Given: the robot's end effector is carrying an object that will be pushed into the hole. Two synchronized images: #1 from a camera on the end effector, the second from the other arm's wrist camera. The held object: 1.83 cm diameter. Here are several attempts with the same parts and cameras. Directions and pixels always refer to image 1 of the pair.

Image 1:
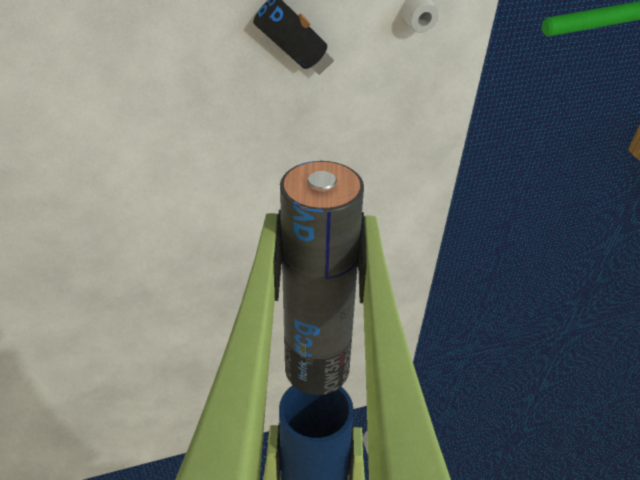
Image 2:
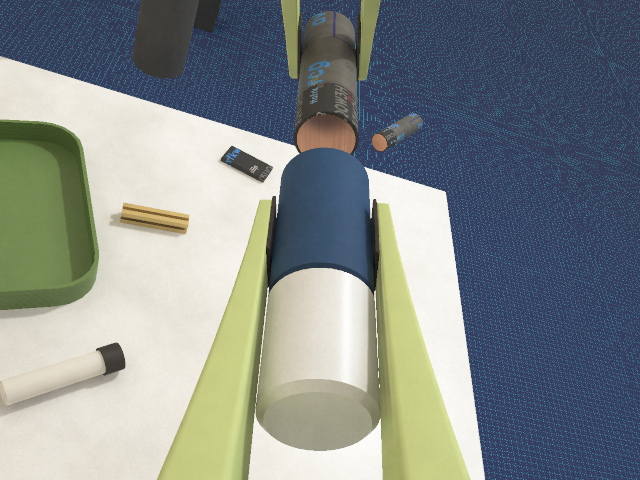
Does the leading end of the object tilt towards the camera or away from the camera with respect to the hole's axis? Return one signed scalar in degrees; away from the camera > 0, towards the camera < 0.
0
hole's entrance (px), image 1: [316, 408]

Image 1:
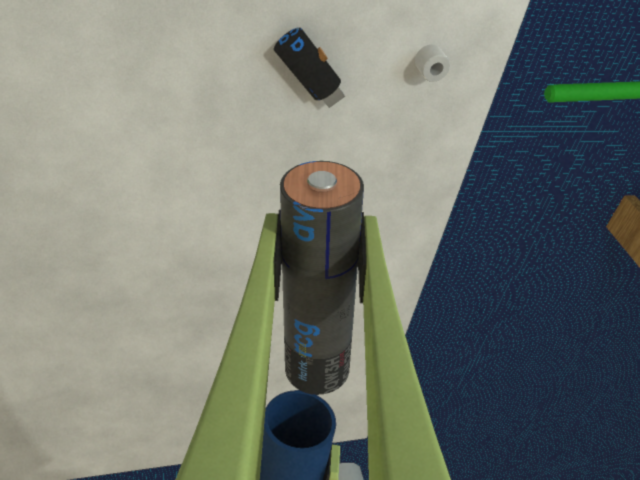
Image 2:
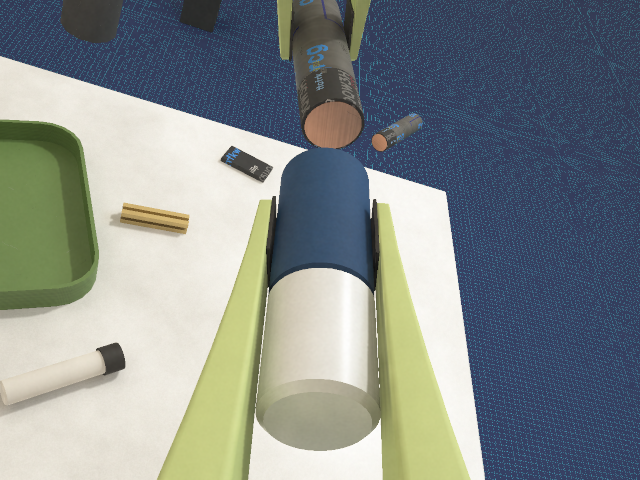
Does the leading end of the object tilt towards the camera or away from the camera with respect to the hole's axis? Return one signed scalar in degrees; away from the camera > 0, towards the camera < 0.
4
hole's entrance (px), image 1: [299, 419]

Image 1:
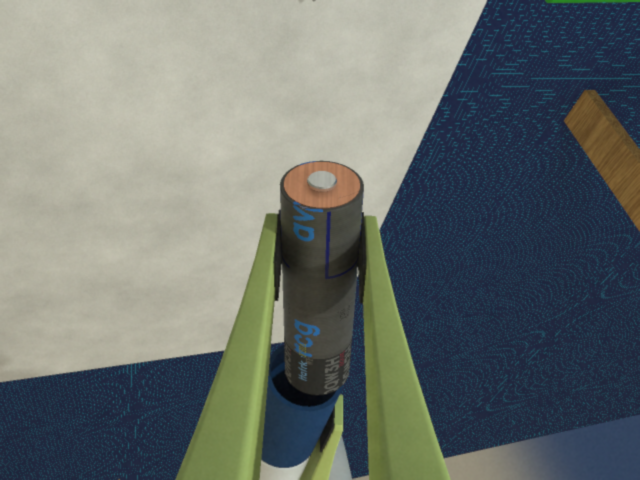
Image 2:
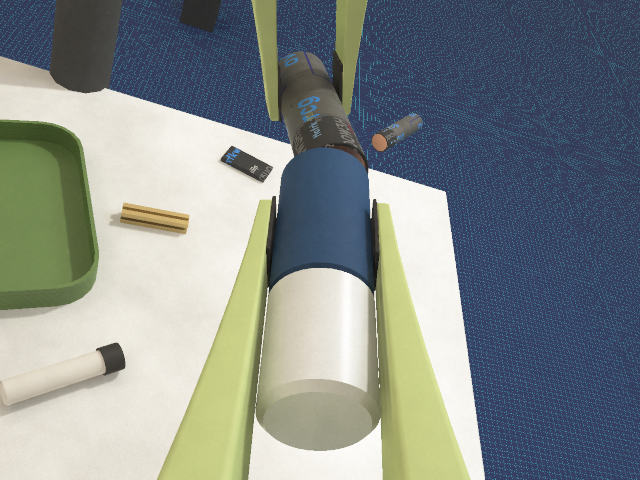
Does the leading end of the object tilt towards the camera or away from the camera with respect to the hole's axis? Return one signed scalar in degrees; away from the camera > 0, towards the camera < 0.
-3
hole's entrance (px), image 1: [305, 374]

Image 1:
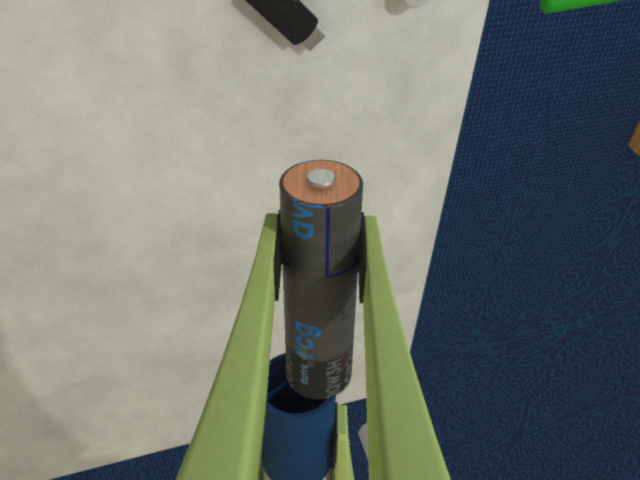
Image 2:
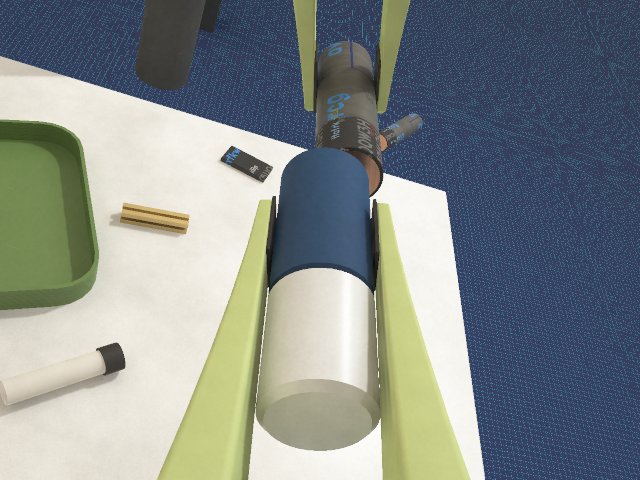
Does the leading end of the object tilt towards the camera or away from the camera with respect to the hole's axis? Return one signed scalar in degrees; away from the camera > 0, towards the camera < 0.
-2
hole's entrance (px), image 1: [296, 383]

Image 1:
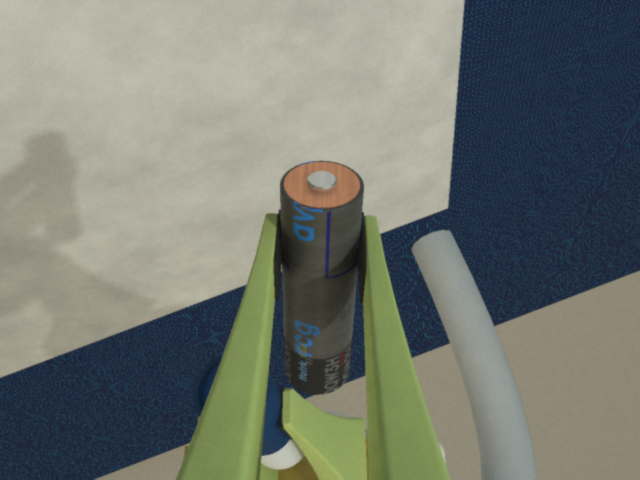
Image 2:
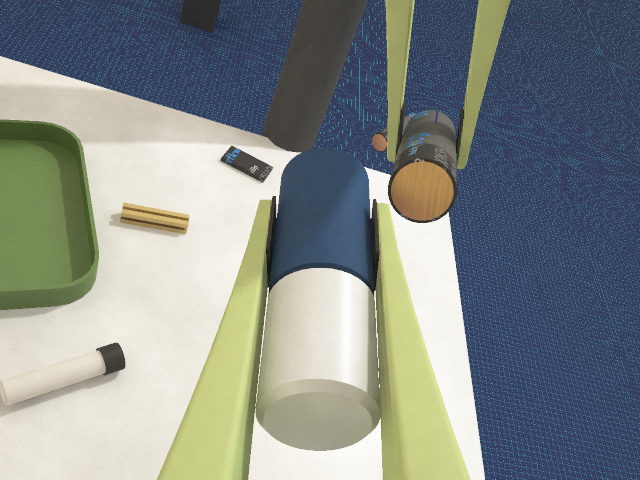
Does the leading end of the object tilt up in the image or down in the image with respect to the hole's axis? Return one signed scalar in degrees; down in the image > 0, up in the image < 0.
20
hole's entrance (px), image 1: [231, 390]
